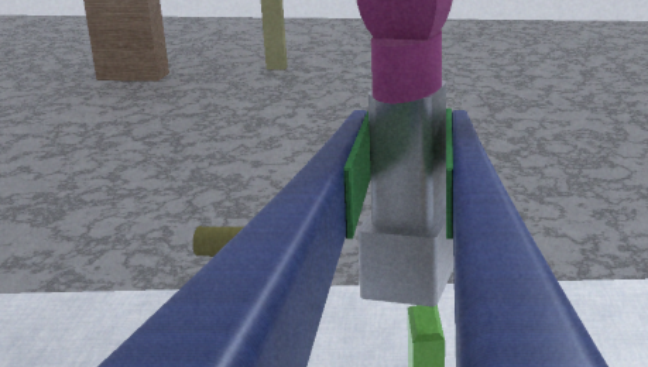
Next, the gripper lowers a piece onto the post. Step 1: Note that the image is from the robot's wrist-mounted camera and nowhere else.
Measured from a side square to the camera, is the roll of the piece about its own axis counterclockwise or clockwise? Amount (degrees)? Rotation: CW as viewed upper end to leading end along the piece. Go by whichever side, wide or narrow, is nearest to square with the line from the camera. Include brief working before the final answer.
Across its leading end, its midline runs from (375, 274) to (448, 281)
Square to the camera, that would run from (373, 278) to (448, 276)
So it's rolled about 15° clockwise
=> Clockwise, 15°

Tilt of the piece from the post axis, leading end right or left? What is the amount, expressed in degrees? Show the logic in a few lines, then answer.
Leading end at (411, 277)
50 mm back along its center line: (408, 73)
If it were straight, that would be at (408, 77)
The difference has a component of 0.0 px right
At about 4.57 px/mm, that's 0.0 / 4.57 = 0.0 mm
Its upper end leans asin(0.0 / 50) = 0° that way
=> 0°

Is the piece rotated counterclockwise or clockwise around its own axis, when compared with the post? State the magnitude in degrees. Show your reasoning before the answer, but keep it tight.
Across its leading end, its midline runs from (375, 274) to (448, 281)
Matched to the post, that would run from (373, 280) to (448, 275)
So it's rolled about 20° clockwise
=> Clockwise, 20°

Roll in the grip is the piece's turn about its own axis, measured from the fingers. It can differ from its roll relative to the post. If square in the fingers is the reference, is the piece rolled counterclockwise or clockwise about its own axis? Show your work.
Across its leading end, its midline runs from (375, 274) to (448, 281)
Square in the fingers, that would run from (373, 277) to (449, 277)
So it's rolled about 12° clockwise
=> Clockwise

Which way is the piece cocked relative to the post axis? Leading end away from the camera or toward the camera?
Toward
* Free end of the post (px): (425, 318)
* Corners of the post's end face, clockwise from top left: (412, 305), (433, 304), (439, 332), (417, 334)
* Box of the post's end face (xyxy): [412, 304, 439, 334]
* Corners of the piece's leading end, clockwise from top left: (389, 251), (458, 258), (436, 308), (358, 299)
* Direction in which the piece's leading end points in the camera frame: [0.00, 0.97, 0.26]
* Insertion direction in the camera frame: [0.00, 0.94, 0.33]

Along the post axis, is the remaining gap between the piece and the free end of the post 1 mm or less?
No
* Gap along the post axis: 12.0 mm
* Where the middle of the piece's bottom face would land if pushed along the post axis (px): (411, 320)
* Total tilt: 4°
